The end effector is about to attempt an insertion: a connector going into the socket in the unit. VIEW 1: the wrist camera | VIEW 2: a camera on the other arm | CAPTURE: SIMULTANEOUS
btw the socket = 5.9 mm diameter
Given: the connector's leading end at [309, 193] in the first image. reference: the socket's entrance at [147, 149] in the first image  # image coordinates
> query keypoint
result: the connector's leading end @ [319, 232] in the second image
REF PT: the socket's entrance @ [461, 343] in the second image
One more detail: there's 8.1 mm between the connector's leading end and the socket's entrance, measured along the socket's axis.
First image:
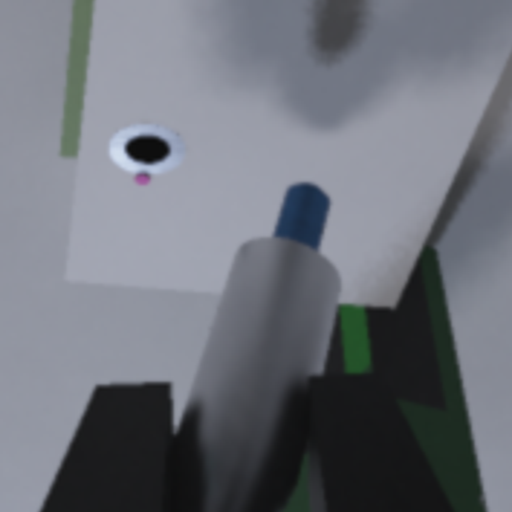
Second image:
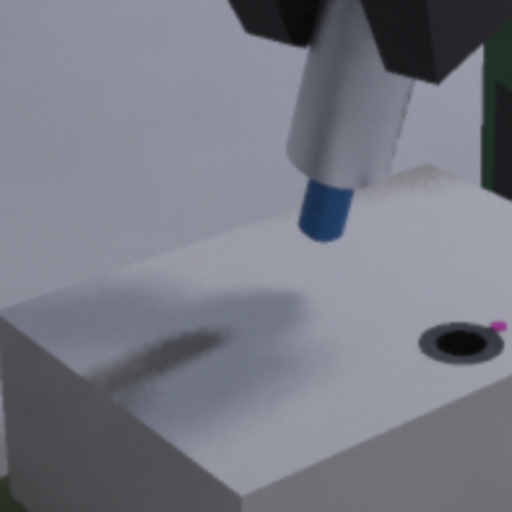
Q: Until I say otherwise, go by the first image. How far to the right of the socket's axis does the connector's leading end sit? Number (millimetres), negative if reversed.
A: 19.9
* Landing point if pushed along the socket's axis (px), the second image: [320, 294]
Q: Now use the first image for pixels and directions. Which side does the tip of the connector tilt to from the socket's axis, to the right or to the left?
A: Right
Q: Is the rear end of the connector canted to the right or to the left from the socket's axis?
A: Left
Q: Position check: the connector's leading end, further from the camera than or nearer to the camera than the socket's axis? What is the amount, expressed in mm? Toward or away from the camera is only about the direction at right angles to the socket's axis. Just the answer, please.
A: Nearer, 1.8 mm
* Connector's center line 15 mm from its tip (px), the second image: [345, 127]
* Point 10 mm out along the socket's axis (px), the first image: [141, 216]
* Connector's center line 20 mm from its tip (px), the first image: [266, 348]
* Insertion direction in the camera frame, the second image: [0.00, 0.93, 0.36]
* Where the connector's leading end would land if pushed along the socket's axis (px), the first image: [305, 139]
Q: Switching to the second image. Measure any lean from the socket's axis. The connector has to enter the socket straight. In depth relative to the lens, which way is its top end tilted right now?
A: Toward the lens
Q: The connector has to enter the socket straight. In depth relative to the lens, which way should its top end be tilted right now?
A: Away from the lens
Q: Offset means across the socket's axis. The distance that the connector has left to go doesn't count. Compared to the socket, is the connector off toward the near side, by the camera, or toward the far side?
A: Toward the far side, 11.7 mm.
